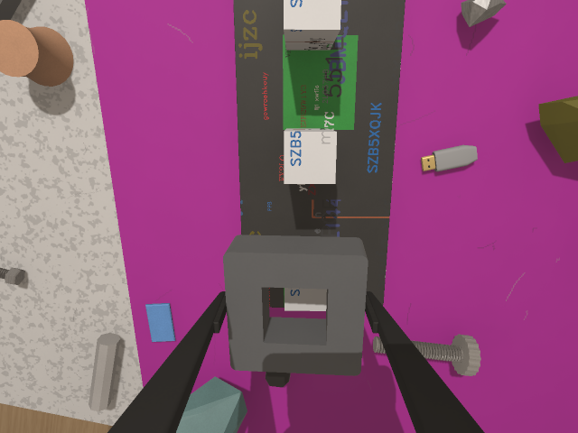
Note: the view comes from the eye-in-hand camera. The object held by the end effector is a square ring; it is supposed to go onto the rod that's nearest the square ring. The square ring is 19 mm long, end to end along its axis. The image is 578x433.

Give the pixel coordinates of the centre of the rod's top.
[308, 289]
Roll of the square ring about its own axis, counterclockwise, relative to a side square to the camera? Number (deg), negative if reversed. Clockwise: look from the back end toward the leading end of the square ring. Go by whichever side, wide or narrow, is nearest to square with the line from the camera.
6.0
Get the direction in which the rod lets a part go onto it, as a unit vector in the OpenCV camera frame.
[0.00, -0.25, 0.97]
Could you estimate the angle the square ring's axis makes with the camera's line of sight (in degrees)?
30.8°
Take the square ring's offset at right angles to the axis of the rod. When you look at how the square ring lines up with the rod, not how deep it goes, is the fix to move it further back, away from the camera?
Yes
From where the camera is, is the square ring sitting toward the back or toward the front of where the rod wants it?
front
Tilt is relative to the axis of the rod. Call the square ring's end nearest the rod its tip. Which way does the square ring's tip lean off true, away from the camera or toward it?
Toward
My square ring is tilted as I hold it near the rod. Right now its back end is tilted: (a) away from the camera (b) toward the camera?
a
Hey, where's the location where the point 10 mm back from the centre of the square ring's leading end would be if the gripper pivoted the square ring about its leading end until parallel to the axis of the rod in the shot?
[297, 303]
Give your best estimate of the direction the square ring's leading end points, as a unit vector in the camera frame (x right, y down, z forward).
[0.07, -0.30, 0.95]
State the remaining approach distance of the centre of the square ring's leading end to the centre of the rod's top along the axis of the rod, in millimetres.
5.5 mm
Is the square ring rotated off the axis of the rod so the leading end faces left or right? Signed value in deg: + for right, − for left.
3.9
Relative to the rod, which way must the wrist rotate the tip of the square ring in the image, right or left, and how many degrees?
Left, 3.9 degrees
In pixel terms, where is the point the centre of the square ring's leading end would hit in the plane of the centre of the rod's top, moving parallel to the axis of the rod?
[297, 287]
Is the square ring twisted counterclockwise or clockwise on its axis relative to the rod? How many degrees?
Counterclockwise, 0.3°
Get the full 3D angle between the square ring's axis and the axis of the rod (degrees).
5.0°
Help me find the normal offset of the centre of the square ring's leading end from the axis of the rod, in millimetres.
5.2 mm
